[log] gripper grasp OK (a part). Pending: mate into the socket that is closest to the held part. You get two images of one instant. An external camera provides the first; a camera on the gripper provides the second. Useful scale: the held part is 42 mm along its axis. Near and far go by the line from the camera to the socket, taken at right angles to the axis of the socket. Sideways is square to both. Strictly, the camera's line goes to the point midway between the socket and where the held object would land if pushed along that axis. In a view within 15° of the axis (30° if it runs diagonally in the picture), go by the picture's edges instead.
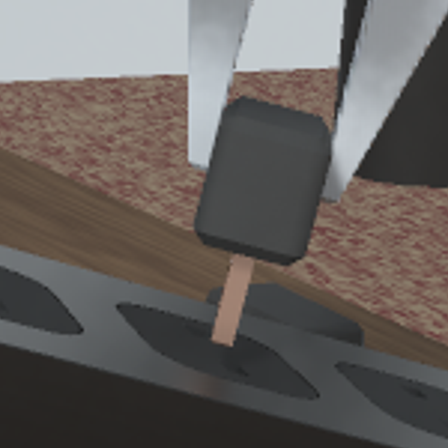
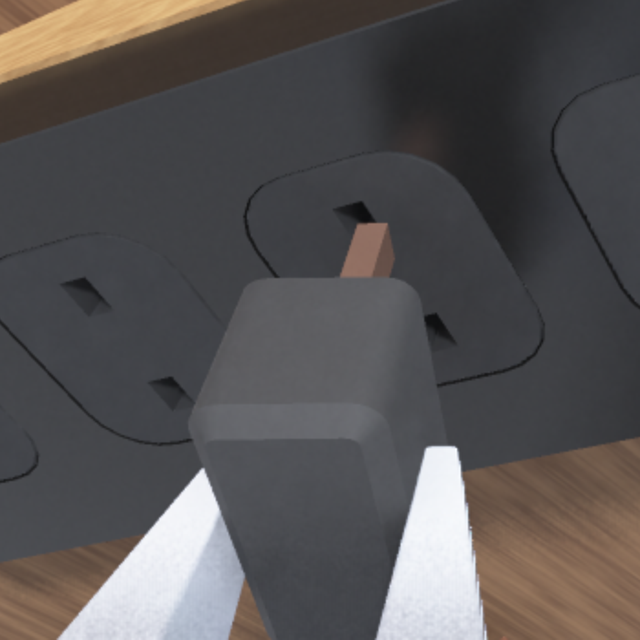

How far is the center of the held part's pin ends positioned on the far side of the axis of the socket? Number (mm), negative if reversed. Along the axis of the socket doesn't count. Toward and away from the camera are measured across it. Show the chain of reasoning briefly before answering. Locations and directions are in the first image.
The first image: leading end at x=223, y=331, socket at x=216, y=350
The second image: leading end at x=389, y=298, socket at x=397, y=280
Let g be the gap along the axis, d the offset away from the first image's camera, and s the offset to the right in the first image
s ≈ 0.1 mm
In the first image it looks 3.7 mm out along the axis: 0.98 g + 0.2 d = 3.7
In the second image it looks 2.7 mm out along the axis: 0.71 g + 0.65 d + 0.27 s = 2.7
Solving: g = 3.8 mm, d = 0.0 mm
Answer: 0.0
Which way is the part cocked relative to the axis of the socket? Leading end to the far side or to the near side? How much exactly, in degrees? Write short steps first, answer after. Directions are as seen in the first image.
If it were straight, the part would be seen about 79° from end-on
It's seen about 79° from end-on
Its rear end leans 79 - 79 = 0°
Answer: 0 degrees
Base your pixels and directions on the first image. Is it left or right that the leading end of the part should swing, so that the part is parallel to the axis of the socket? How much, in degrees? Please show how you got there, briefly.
Leading end at x=223, y=331
30 mm back along its center line: x=264, y=178
If it were straight, that would be at x=277, y=183
The difference has a component of 14.0 px left
At about 5.36 px/mm, that's 14.0 / 5.36 = 2.6 mm
Its rear end leans asin(2.6 / 30) = 5° that way, so its leading end points right
Answer: Left, 5 degrees
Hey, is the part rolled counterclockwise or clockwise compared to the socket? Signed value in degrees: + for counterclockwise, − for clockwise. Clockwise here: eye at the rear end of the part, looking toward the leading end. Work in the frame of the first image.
-21
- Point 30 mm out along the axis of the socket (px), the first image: x=269, y=202
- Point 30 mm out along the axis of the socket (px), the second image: x=332, y=444
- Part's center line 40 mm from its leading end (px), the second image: x=322, y=541
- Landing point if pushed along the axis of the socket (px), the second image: x=396, y=279
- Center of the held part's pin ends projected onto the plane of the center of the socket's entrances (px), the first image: x=216, y=350
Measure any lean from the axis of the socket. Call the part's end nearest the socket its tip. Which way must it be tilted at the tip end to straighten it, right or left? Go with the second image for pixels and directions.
right
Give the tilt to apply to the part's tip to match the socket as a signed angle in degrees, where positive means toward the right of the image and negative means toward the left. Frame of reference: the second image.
+5°
